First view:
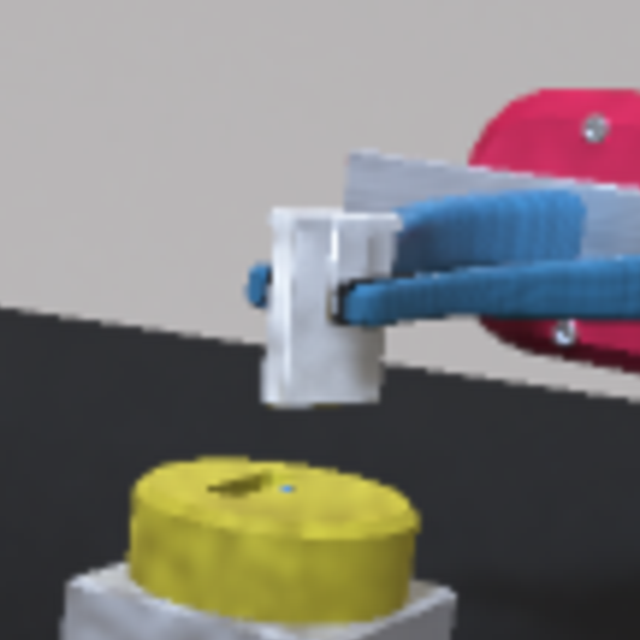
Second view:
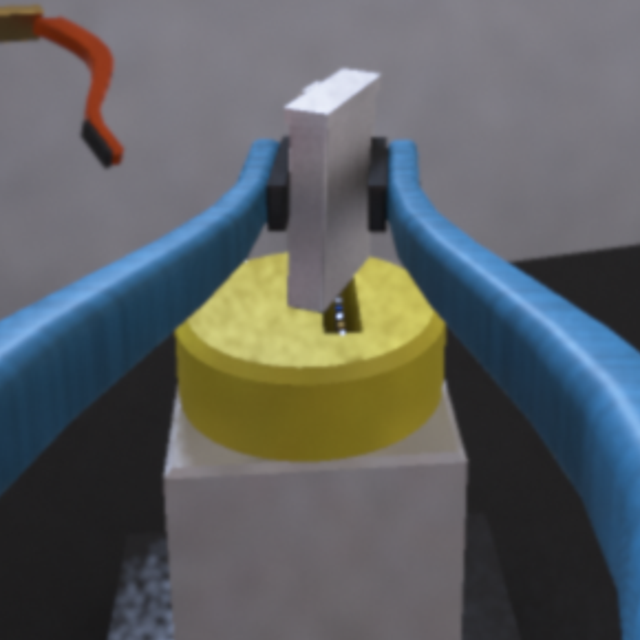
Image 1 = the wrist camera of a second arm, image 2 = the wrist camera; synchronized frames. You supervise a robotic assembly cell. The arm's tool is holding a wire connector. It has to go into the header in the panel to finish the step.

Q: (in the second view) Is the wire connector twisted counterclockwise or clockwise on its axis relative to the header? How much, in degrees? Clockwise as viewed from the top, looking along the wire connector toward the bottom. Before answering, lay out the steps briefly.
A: Across its bottom, its midline runs from [312, 278] to [347, 285]
Matched to the header, that would run from [311, 282] to [348, 281]
So it's rolled about 24° clockwise
So: Clockwise, 24 deg

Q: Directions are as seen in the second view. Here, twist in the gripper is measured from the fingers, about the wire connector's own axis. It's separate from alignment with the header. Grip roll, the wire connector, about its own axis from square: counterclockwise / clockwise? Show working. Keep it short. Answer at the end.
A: Across its bottom, its midline runs from [312, 278] to [347, 285]
Square in the fingers, that would run from [311, 281] to [348, 282]
So it's rolled about 18° clockwise
So: Clockwise

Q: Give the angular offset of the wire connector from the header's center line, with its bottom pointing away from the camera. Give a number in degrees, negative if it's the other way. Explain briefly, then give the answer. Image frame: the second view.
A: If it were straight, the wire connector would be seen about 64° from end-on
It's seen about 64° from end-on
Its top leans 64 - 64 = 0°
So: 0

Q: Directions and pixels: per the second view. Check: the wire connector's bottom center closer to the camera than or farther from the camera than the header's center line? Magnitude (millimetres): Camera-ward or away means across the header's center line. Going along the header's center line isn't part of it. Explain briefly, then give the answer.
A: The second view: bottom at [329, 282], header at [339, 302]
The first view: bottom at [321, 402], header at [252, 483]
Let g be the gap along the axis, d the offset away from the second view's camera, and s the offset to the right in the second view
s ≈ -1.3 mm
In the second view it looks 2.8 mm out along the axis: 0.89 g + 0.46 d = 2.8
In the first view it looks 12.6 mm out along the axis: 0.98 g - 0.18 d + 0.11 s = 12.6
Solving: g = 10.4 mm, d = -14.1 mm
So: Closer, 14.1 mm

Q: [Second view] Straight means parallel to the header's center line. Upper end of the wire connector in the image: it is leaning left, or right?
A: right

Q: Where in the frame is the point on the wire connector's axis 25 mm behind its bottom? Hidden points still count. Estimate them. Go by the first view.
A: [336, 224]

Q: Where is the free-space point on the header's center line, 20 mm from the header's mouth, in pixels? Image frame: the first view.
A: [268, 341]

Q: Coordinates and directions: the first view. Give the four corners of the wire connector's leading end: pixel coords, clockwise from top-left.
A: [260, 402], [358, 396], [380, 402], [281, 408]

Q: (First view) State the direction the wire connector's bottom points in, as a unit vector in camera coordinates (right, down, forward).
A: [-0.06, 0.95, 0.30]

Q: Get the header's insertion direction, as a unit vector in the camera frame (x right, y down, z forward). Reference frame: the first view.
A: [-0.09, 0.95, 0.31]

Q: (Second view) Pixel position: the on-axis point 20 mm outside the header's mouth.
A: [338, 176]

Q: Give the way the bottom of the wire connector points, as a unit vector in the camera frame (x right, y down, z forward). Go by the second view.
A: [-0.04, 0.96, 0.29]

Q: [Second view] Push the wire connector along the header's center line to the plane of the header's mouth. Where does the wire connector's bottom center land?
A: [330, 351]

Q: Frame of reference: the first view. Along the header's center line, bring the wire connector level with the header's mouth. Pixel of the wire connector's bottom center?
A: [312, 472]
